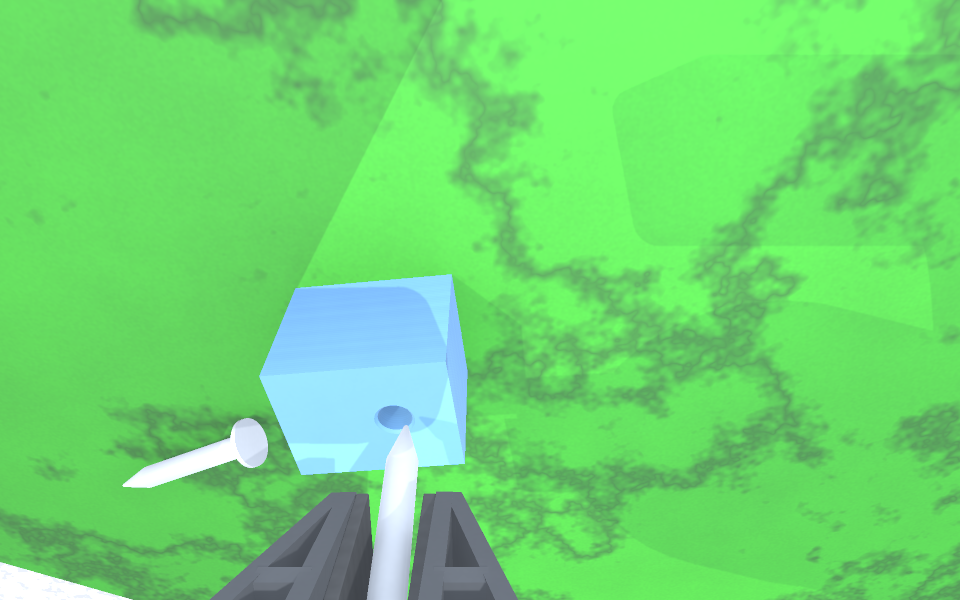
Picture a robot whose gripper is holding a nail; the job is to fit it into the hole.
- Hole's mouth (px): [394, 419]
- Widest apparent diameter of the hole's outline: 35 px
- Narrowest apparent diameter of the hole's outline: 24 px
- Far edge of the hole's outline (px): [393, 431]
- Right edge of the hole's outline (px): [412, 421]
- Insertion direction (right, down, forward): [0.00, -0.59, 0.81]
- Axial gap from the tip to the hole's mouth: 3 mm
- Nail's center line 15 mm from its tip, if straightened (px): [394, 513]
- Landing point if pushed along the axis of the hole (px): [408, 410]
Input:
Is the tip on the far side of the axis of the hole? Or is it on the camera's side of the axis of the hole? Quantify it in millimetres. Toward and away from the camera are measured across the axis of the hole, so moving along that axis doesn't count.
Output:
3 mm to the camera's side
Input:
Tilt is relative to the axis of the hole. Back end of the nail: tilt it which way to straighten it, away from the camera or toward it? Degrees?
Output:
Away from the camera, 3°
